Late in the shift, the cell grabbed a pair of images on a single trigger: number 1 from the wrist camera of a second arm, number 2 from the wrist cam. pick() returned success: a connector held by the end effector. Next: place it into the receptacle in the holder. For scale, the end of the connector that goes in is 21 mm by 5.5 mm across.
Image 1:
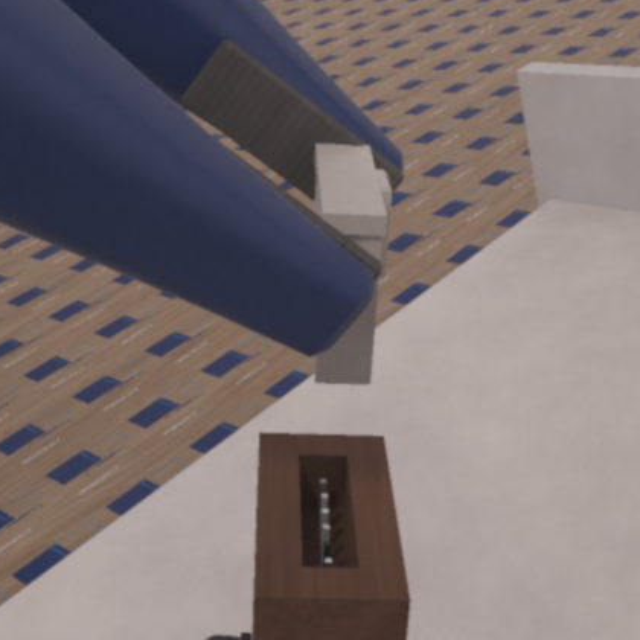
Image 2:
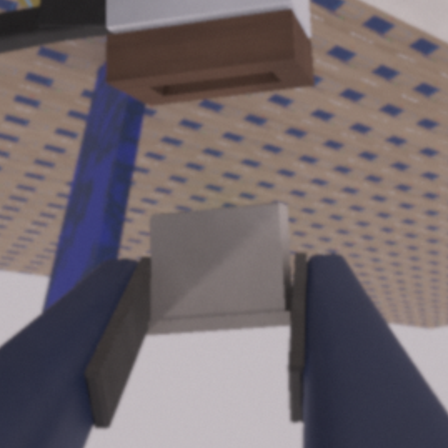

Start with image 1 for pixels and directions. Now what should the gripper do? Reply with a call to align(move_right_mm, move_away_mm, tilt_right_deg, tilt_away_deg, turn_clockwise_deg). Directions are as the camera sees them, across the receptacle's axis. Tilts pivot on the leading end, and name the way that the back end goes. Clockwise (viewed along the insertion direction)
align(0.0, 0.0, 0, 0, 0)

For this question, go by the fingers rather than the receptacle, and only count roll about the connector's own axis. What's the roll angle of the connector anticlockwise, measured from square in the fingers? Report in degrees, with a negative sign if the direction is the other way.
+10
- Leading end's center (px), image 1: (337, 337)
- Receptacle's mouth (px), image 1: (326, 507)
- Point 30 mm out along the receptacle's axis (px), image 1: (342, 259)
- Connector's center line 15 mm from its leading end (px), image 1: (346, 205)
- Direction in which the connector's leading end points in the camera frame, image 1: [-0.06, 0.95, 0.31]
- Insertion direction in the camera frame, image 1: [-0.05, 0.95, 0.31]
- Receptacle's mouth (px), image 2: (215, 84)
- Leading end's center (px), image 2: (219, 209)
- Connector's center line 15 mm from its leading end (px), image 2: (222, 307)
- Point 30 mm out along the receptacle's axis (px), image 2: (221, 267)
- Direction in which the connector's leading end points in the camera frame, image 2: [-0.08, -0.97, 0.24]
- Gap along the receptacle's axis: 21.0 mm
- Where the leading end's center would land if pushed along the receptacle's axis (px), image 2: (215, 84)
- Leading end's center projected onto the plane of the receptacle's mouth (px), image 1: (326, 507)
